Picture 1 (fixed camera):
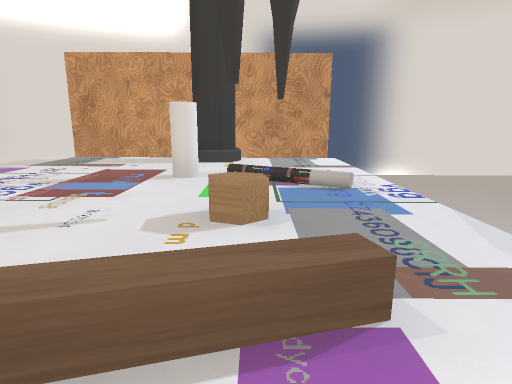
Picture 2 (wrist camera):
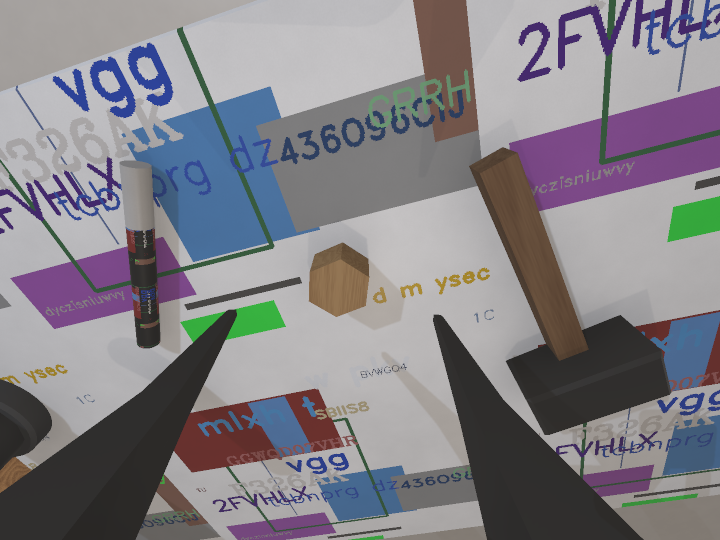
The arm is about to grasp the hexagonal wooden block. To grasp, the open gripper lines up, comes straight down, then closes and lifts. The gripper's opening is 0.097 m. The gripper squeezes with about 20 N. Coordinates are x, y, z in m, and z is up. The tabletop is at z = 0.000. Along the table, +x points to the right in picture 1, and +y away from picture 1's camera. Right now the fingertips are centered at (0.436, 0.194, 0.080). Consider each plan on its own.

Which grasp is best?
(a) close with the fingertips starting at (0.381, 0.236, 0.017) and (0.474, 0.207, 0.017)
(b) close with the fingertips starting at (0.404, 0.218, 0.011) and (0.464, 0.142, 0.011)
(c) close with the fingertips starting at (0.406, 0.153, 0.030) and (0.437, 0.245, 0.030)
(b)
